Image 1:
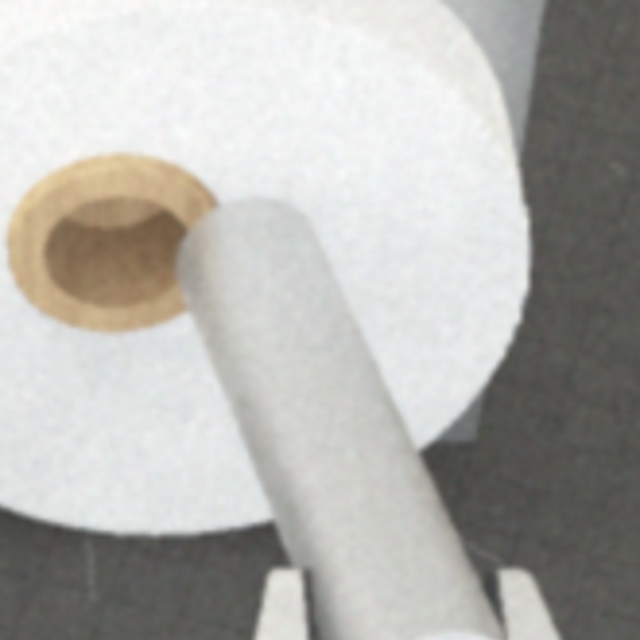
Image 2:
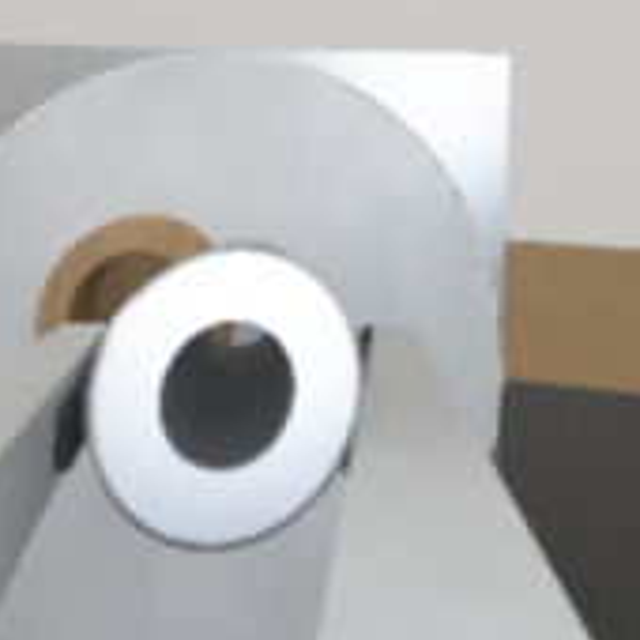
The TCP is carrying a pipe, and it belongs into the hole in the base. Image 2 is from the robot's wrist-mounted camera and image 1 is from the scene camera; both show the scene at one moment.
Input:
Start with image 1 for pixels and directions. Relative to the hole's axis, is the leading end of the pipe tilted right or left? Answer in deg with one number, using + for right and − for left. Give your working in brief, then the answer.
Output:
Leading end at (247, 259)
50 mm back along its center line: (326, 440)
If it were straight, that would be at (273, 479)
The difference has a component of 56.2 px right
At about 6.64 px/mm, that's 56.2 / 6.64 = 8.5 mm
Its back end leans asin(8.5 / 50) = 10° that way, so its leading end points left
Answer: -10
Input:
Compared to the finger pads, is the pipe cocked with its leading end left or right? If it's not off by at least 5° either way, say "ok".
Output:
left
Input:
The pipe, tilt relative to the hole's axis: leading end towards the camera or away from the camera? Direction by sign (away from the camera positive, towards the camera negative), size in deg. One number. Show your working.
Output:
If it were straight, the pipe would be seen about 42° from end-on
It's seen about 36° from end-on
Its back end leans 42 - 36 = 6° towards the camera, so its leading end points away from the camera
Answer: 6
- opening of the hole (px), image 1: (117, 252)
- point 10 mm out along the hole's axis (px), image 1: (121, 294)
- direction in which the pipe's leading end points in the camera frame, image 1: [-0.17, -0.54, 0.83]
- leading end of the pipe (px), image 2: (241, 308)
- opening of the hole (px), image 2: (133, 320)
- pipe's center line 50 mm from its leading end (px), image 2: (238, 332)
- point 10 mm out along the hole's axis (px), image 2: (117, 333)
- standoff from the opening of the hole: 5.2 mm
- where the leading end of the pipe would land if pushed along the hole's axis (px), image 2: (246, 302)
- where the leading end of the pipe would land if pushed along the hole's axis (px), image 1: (245, 238)
